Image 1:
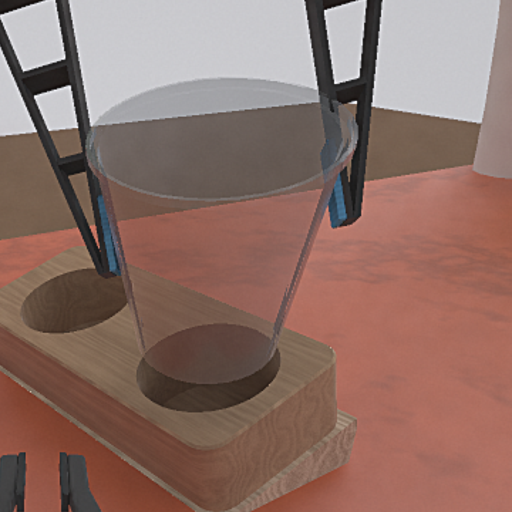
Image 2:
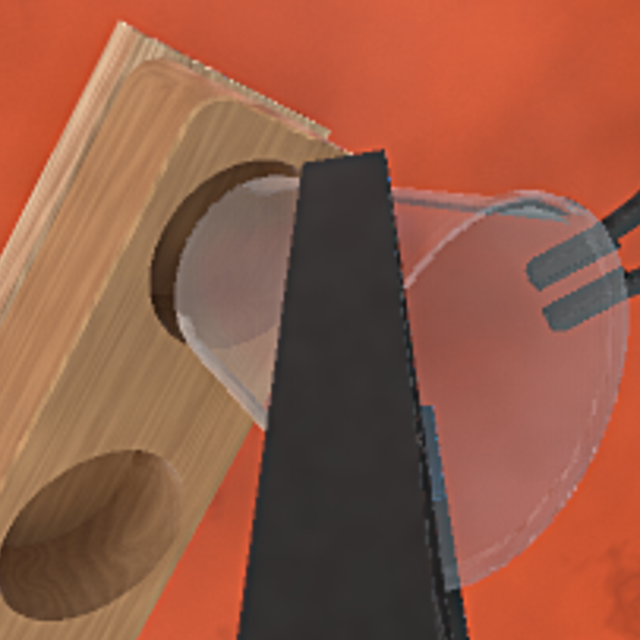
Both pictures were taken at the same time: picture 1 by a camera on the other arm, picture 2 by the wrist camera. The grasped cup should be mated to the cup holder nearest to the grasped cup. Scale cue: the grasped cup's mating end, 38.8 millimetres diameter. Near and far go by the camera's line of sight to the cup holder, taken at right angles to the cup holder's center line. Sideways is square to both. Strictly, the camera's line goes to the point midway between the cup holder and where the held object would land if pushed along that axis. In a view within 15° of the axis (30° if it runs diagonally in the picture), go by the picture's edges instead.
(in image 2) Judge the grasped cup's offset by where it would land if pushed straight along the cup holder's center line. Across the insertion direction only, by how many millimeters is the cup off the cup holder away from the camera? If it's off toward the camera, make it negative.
-1.3 mm
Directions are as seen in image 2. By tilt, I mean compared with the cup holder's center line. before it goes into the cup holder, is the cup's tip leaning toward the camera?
no
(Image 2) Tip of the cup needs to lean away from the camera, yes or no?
No
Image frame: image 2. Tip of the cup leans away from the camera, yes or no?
Yes
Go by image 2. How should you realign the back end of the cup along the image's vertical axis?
Tilt it down
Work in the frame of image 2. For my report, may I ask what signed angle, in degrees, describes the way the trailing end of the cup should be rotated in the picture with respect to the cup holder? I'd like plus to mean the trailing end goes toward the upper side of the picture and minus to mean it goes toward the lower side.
-8°
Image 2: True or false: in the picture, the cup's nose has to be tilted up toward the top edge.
True
